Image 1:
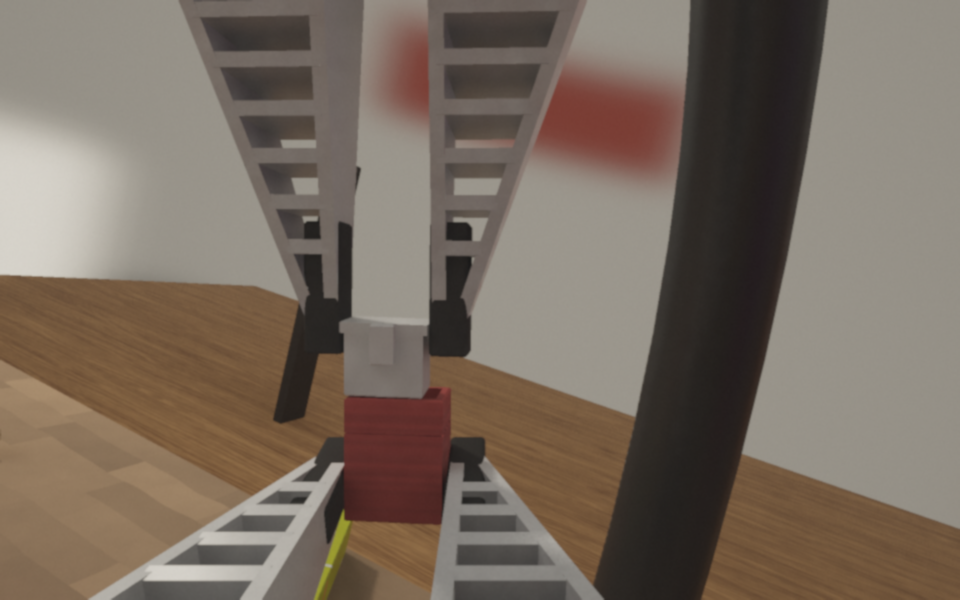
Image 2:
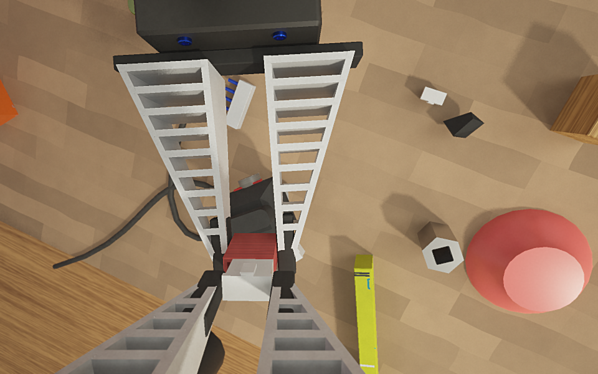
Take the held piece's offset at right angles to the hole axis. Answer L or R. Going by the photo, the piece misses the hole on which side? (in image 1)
L
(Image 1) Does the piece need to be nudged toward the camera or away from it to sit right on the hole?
Away from it
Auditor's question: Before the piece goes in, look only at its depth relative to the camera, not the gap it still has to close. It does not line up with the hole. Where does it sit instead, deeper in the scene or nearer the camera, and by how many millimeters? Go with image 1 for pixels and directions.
Nearer the camera, 1.4 mm
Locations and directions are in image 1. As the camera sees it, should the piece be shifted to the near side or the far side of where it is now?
the far side
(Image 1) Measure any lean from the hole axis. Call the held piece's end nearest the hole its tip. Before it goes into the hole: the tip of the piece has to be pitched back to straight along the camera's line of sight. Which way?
Toward the lens
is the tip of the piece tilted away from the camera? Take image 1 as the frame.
yes
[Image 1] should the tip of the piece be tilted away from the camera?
no
